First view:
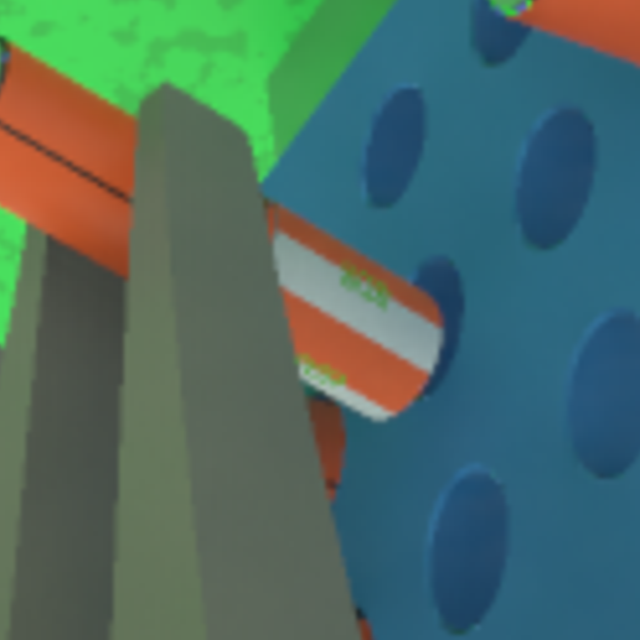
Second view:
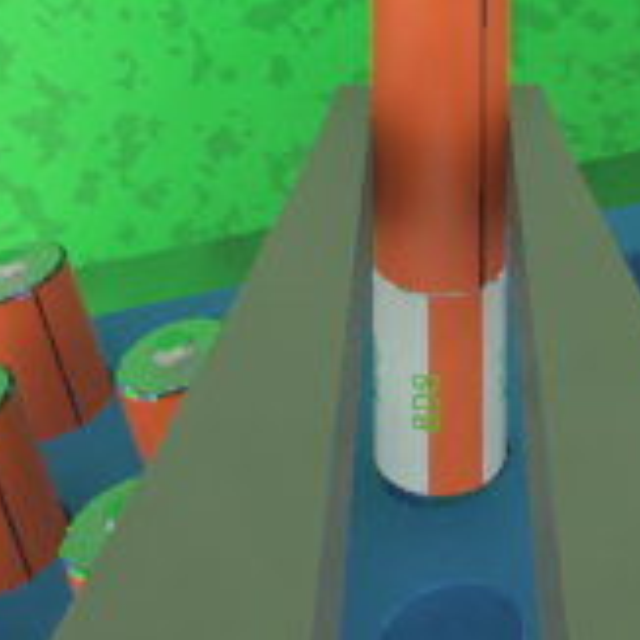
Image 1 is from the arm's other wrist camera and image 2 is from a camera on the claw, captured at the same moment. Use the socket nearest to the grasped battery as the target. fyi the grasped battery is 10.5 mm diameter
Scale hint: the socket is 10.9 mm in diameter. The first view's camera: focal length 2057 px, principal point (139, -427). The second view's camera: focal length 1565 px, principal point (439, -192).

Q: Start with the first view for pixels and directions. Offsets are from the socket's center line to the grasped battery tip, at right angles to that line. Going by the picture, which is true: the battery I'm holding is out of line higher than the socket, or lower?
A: lower
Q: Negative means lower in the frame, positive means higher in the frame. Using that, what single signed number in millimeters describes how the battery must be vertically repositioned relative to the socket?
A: +3 mm
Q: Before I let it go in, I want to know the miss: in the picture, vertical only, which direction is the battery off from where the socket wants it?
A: Down
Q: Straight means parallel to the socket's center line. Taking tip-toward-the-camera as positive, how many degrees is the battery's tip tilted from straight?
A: -8 degrees
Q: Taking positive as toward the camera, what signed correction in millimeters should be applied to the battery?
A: -3 mm
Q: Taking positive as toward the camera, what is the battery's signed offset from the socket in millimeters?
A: +3 mm
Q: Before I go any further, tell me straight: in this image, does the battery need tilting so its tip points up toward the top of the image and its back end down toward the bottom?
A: Yes
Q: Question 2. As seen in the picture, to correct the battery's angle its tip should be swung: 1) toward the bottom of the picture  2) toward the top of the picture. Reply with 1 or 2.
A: 2
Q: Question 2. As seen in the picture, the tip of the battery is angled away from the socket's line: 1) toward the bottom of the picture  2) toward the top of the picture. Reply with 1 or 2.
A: 1
